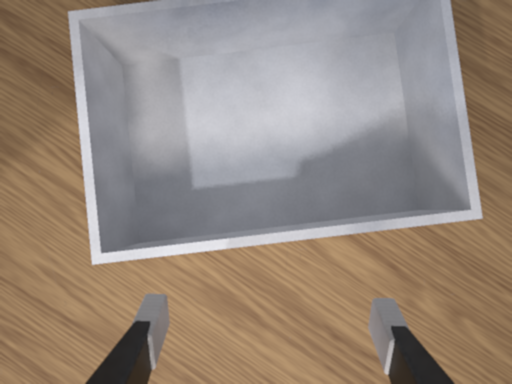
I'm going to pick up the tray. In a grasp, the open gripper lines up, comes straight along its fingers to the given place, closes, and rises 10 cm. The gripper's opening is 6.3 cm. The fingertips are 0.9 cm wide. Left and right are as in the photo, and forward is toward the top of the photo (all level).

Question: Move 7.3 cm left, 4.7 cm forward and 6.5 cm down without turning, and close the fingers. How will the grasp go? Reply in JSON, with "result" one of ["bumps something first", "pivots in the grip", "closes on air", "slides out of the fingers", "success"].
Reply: {"result": "success"}

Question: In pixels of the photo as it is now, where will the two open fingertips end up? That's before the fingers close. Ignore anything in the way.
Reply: (55, 178) and (182, 180)

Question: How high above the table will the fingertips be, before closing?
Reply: 2.3 cm
